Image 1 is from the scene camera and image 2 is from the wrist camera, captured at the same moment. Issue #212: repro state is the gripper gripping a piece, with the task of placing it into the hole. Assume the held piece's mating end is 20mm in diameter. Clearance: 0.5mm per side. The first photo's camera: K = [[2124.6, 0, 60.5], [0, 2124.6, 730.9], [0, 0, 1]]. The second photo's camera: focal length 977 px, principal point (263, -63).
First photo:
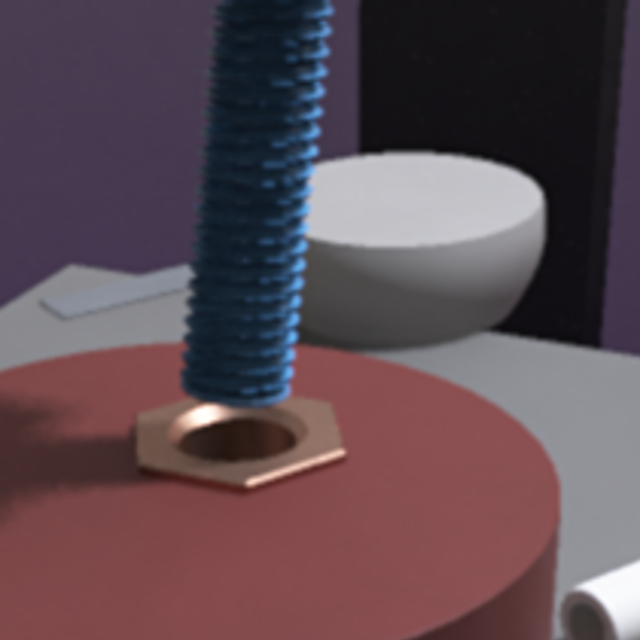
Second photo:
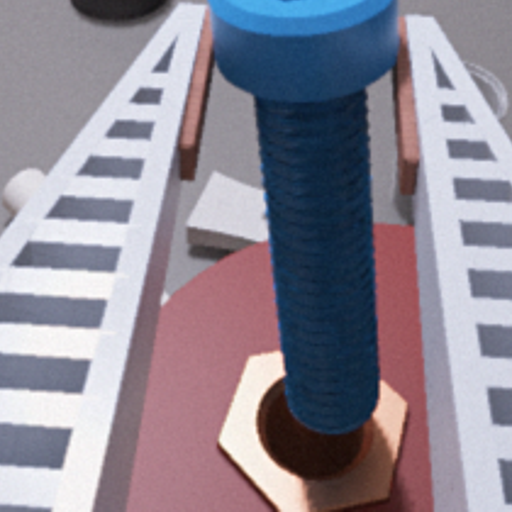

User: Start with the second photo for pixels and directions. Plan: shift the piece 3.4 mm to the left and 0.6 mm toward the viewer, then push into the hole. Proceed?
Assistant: Not yet. Tilt the piece's back end 7° to the right and 5° toward the viewer, pivoting on its tip. Then make that move, and guide it straight in.

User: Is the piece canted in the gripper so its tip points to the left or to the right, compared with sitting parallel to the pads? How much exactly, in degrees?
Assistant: right, 6°
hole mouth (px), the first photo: (237, 432)
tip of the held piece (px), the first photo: (234, 391)
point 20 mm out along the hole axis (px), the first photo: (235, 326)
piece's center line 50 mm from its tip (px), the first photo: (262, 99)
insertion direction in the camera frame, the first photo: [0.07, 0.84, 0.54]
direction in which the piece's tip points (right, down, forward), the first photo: [-0.06, 0.88, 0.47]
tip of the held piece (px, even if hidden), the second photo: (333, 393)
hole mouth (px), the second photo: (314, 421)
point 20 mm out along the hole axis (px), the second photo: (319, 361)
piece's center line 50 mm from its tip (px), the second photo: (318, 202)
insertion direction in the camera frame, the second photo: [-0.02, 0.85, 0.52]
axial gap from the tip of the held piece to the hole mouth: 9.4 mm
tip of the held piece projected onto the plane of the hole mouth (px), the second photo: (330, 421)
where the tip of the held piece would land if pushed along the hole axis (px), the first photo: (235, 440)

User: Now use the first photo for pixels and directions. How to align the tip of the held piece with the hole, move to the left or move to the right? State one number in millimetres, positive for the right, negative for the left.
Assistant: 0.4
